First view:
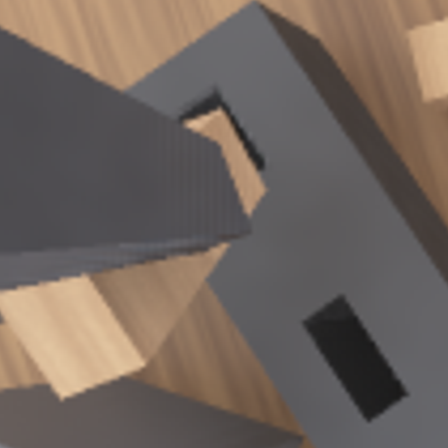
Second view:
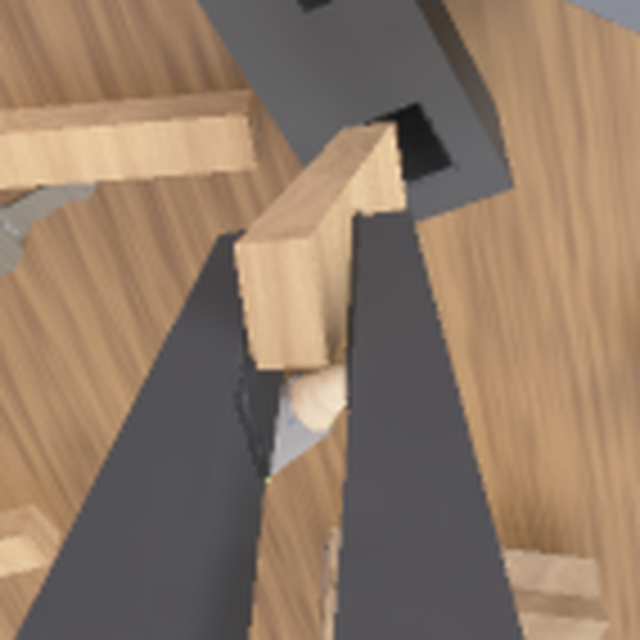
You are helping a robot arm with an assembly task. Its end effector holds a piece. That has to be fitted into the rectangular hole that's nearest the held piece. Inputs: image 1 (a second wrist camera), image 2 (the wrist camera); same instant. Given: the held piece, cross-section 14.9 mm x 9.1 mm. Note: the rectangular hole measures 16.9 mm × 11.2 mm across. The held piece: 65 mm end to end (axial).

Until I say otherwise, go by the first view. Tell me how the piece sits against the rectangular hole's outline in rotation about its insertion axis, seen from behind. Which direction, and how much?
Clockwise, 14 degrees

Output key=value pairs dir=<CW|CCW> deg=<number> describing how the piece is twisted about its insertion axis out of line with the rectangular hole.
dir=CW deg=14

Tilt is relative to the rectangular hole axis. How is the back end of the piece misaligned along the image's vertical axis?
Tilted down

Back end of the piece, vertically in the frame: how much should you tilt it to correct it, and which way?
18°, up

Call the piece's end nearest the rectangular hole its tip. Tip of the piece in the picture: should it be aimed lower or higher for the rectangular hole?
lower

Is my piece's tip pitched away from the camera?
Yes.

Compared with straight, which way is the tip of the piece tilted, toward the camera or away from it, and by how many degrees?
Away from the camera, 21°

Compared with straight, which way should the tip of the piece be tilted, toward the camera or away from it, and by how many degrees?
Toward the camera, 21°

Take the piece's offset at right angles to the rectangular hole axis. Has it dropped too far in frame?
Yes

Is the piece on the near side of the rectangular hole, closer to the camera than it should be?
Yes

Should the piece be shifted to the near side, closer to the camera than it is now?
No
